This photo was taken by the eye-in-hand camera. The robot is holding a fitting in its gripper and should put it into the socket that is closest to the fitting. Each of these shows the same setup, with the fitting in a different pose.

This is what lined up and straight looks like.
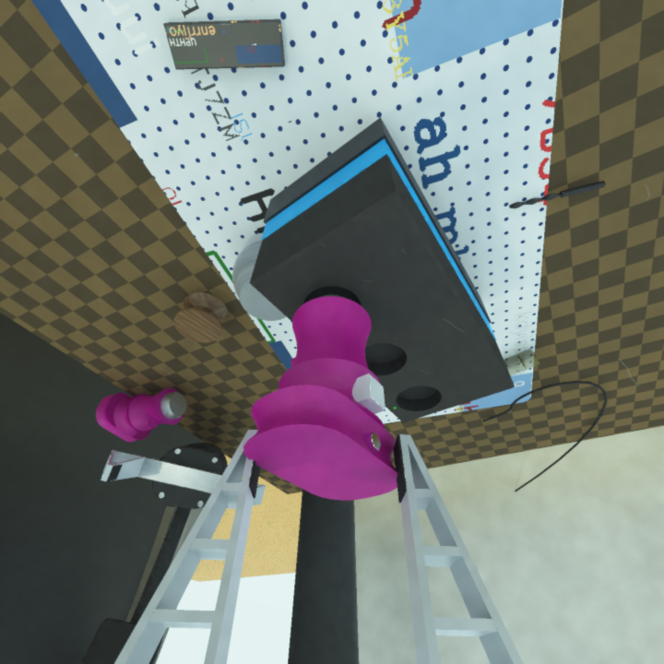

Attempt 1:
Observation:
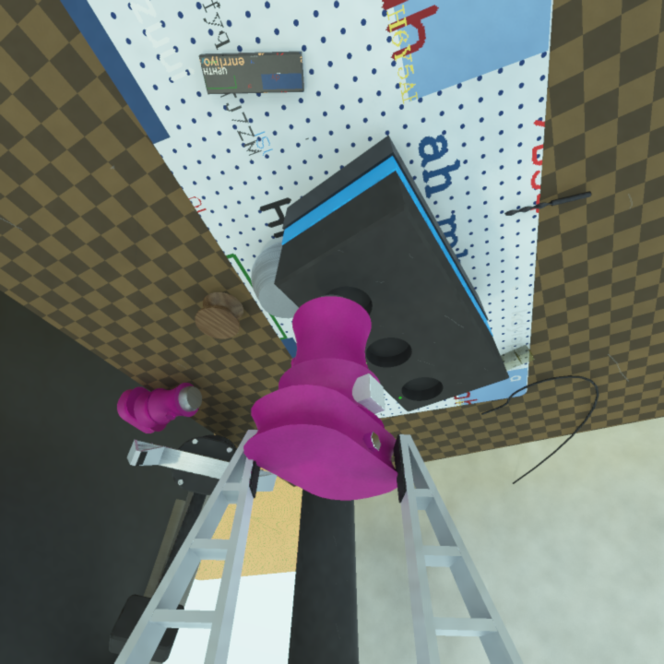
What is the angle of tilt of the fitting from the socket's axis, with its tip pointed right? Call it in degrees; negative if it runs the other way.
0
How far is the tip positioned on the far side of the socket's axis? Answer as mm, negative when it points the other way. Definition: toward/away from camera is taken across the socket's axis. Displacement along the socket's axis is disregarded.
-13
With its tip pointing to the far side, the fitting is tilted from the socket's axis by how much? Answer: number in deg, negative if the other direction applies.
0

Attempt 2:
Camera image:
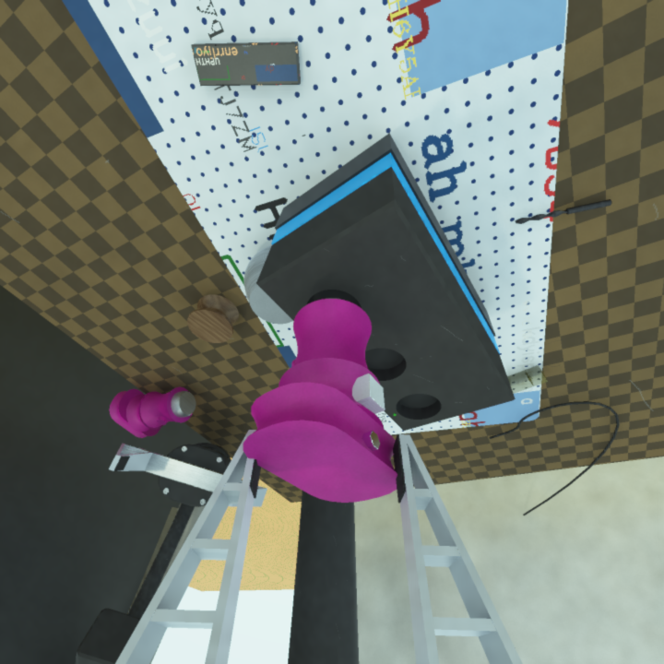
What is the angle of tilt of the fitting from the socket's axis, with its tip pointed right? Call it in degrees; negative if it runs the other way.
-3
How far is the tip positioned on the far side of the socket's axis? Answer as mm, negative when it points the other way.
-3
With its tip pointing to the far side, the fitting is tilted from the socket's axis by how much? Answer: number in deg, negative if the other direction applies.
0
